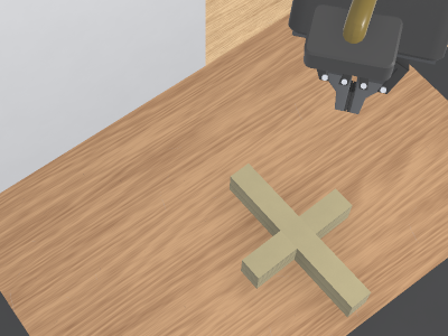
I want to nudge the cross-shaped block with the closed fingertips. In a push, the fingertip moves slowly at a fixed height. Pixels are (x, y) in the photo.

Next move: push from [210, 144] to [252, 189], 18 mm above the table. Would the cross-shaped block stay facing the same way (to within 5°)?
Yes.
